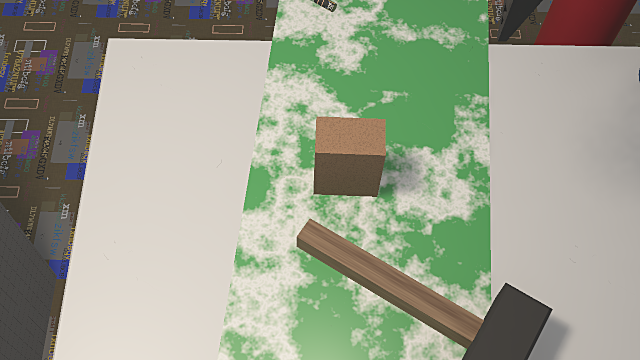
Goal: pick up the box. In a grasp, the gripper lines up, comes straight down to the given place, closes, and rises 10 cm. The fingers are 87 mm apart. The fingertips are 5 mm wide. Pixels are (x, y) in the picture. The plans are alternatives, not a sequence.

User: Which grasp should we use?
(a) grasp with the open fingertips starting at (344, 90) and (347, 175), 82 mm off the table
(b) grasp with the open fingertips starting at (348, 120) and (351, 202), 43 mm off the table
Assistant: (b)

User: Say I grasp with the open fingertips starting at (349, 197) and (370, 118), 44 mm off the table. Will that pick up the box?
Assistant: Yes.

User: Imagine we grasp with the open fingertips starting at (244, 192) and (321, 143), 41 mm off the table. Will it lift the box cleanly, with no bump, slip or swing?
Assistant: No.
